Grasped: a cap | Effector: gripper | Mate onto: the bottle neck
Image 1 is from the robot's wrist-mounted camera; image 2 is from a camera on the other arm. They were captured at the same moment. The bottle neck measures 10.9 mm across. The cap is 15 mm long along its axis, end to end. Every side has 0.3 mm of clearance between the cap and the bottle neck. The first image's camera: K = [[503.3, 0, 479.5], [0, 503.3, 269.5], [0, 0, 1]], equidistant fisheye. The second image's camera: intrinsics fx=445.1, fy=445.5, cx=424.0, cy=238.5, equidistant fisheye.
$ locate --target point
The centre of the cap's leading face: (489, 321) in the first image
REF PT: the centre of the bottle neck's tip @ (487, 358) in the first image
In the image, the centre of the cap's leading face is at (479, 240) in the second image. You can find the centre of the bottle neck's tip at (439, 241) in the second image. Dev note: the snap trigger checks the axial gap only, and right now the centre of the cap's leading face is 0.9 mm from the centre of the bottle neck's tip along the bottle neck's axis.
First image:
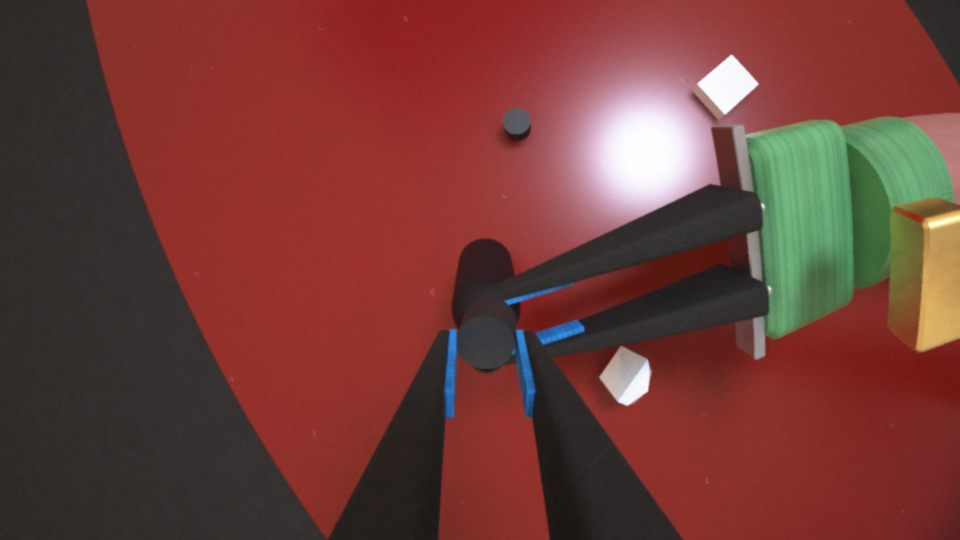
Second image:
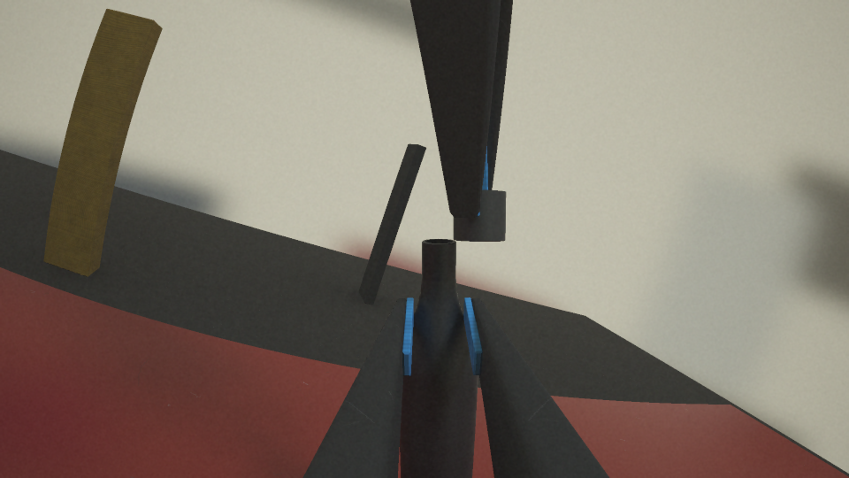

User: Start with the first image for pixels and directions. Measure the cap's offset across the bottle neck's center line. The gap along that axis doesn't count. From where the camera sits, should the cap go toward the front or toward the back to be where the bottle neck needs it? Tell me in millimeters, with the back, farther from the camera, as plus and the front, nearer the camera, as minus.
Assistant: +12.8 mm
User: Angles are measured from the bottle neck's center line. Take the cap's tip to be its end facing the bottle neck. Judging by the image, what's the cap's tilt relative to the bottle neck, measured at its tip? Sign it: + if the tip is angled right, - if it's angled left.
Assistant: 6°
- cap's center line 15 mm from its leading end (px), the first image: (485, 343)
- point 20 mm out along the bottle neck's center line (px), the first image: (487, 390)
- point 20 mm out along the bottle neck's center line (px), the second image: (439, 177)
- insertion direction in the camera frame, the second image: [0.00, 0.99, 0.15]
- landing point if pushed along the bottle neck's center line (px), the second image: (479, 243)
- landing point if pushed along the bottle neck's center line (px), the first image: (489, 320)
